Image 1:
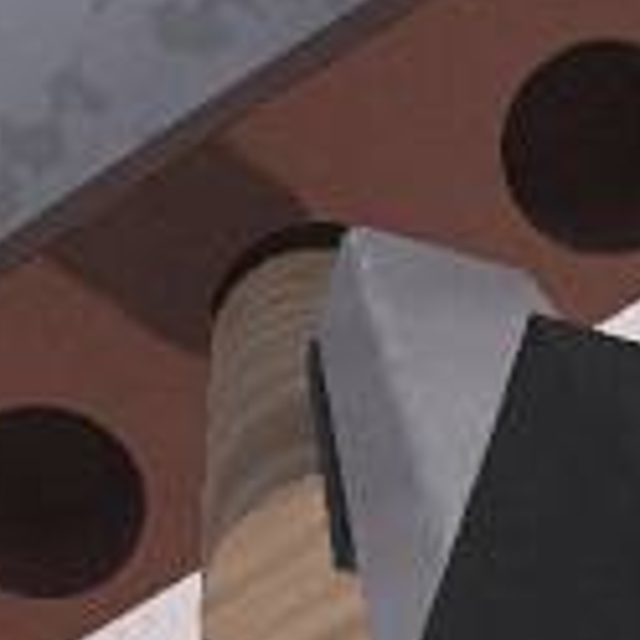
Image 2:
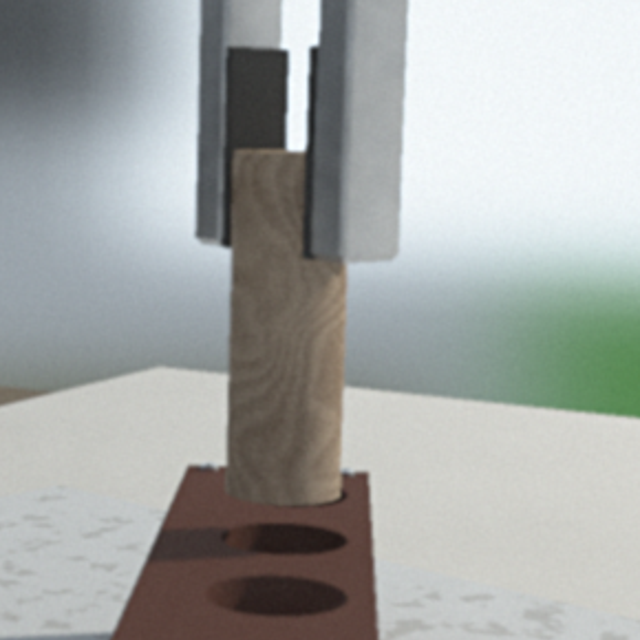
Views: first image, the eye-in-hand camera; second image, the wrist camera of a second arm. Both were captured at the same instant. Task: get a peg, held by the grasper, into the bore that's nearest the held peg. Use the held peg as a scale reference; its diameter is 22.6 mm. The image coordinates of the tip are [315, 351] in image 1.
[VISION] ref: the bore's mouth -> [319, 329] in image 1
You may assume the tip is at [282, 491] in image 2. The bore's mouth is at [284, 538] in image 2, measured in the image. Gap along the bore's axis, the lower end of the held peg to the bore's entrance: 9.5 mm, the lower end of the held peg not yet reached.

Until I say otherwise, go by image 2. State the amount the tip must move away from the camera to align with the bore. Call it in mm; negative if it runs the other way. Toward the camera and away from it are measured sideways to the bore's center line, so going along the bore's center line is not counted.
0.6
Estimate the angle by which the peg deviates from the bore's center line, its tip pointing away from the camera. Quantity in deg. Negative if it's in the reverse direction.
-0.2
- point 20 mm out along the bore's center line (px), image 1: [329, 380]
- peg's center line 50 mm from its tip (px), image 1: [348, 527]
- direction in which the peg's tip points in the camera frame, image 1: [-0.01, -0.35, 0.94]
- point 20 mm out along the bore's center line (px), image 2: [287, 438]
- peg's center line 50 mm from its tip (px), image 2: [290, 237]
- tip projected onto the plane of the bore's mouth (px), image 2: [281, 539]
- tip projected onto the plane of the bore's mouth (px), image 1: [311, 328]
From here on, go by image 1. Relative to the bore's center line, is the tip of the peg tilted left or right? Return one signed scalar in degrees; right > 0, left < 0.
-0.2
